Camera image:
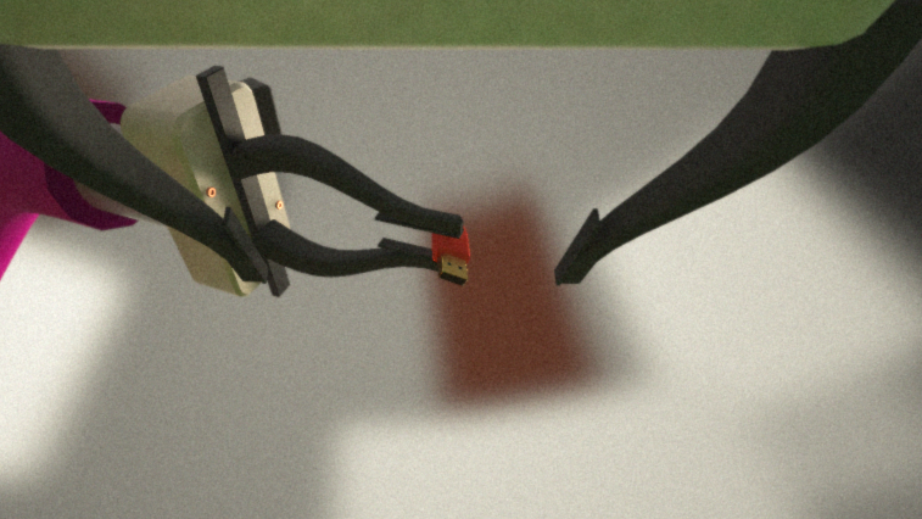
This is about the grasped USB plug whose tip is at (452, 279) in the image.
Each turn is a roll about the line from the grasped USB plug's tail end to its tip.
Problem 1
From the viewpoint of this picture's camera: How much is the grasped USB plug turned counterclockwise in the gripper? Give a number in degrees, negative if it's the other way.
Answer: -29
